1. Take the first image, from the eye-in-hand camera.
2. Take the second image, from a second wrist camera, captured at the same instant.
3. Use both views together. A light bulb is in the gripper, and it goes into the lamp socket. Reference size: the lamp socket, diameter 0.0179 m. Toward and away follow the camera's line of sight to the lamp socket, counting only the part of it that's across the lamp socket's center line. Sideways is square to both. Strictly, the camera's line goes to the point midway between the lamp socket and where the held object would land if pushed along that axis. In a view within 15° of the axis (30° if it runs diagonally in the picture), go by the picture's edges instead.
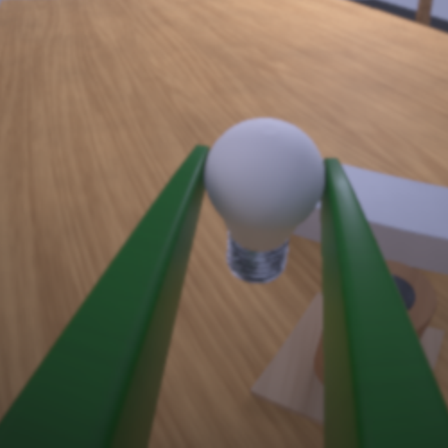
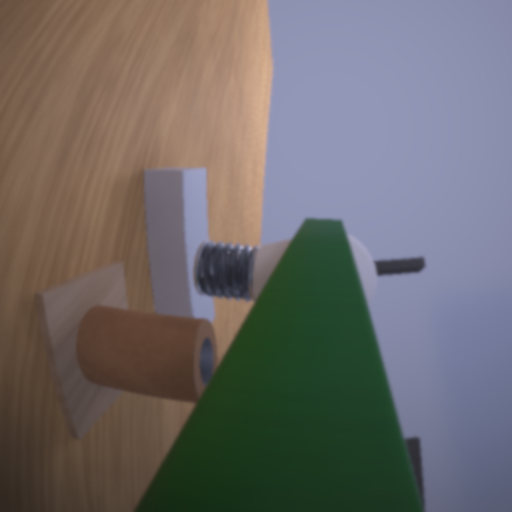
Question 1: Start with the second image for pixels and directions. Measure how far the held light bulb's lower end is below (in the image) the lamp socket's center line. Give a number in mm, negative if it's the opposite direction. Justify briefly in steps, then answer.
Leading end at (203,267), lamp socket at (206,361)
Gap along the axis ≈ 5.2 mm
Pushed straight in, it lands at (186,266)
Its miss has a component of 92.7 px toward the top of the picture
Scale that way ≈ 3.05 px/mm
Offset = 92.7 / 3.05 = 30.4 mm
Answer: -30.4

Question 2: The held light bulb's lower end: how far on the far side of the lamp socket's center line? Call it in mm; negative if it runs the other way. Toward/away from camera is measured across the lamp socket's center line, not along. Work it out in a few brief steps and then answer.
The second image: leading end at (203,267), lamp socket at (206,361)
The first image: leading end at (255,262), lamp socket at (386,294)
Let g be the gap along the axis, d the offset away from the second image's camera, and s the offset downward in the second image
s ≈ -30.4 mm
In the second image it looks -2.5 mm out along the axis: 0.96 g + 0.26 d + 0.03 s = -2.5
In the first image it looks -4.1 mm out along the axis: 0.67 g + 0.68 d - 0.3 s = -4.1
Solving: g = 4.9 mm, d = -24.3 mm
Answer: -24.3

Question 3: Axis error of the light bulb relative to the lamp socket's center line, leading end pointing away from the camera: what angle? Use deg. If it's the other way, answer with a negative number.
+4
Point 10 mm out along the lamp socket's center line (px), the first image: (394,272)
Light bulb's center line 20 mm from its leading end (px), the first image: (260,218)
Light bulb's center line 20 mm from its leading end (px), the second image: (270,275)
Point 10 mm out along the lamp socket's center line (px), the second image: (235,363)
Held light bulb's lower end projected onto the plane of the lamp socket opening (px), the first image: (254,274)
